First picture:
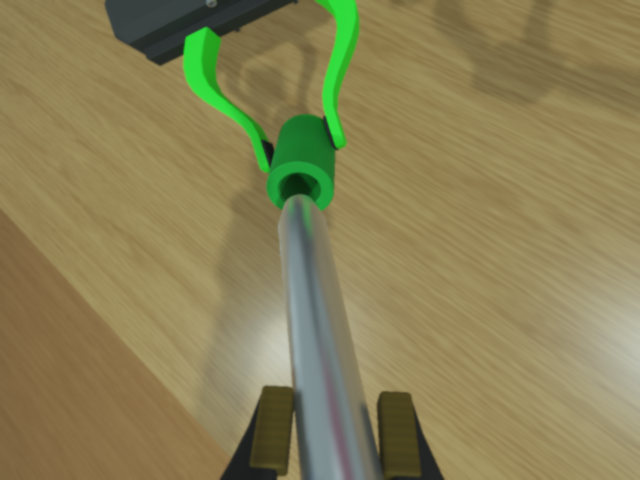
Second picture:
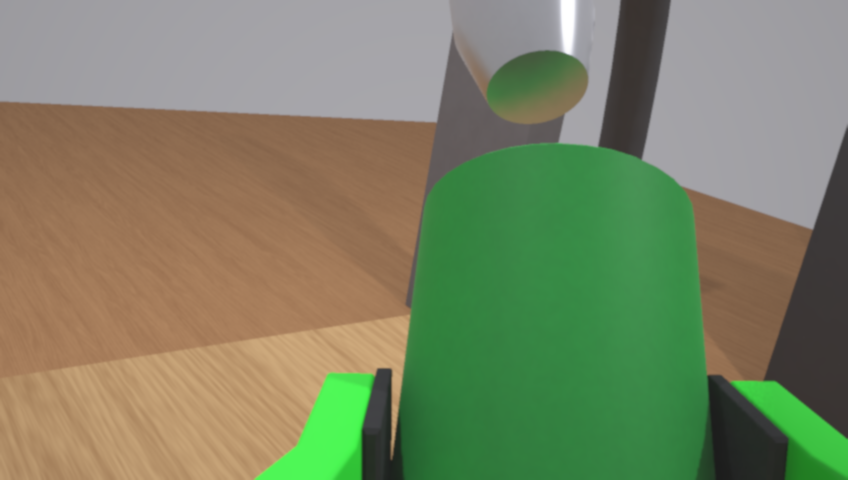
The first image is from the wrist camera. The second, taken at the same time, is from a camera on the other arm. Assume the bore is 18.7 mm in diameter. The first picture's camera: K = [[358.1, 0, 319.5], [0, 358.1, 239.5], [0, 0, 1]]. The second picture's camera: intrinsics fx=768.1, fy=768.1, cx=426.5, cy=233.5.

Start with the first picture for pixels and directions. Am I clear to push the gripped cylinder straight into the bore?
Not yet. Tilt the gripped cylinder's rear end 11° to the left, pivoting on its tip. Shift the gripped cylinder 0.6 mm to the left and 5.0 mm further from the camera. Then slide it straight in.
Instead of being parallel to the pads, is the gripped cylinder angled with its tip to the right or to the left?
left
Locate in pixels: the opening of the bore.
[300, 191]
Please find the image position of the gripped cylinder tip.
[299, 206]
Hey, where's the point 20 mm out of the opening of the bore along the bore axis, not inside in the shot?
[295, 221]
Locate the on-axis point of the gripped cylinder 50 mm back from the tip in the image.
[315, 310]
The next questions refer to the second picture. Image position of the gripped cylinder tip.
[537, 89]
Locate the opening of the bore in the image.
[554, 221]
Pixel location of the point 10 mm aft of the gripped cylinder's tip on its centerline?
[525, 33]
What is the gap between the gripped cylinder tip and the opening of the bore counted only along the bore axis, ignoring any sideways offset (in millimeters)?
16.3 mm
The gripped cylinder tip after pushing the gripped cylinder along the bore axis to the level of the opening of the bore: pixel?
[532, 200]
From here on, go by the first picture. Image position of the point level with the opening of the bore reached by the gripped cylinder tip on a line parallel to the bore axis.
[302, 182]
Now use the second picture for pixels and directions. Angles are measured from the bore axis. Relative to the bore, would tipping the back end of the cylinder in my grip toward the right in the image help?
Yes
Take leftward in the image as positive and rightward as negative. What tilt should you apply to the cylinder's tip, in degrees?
11°
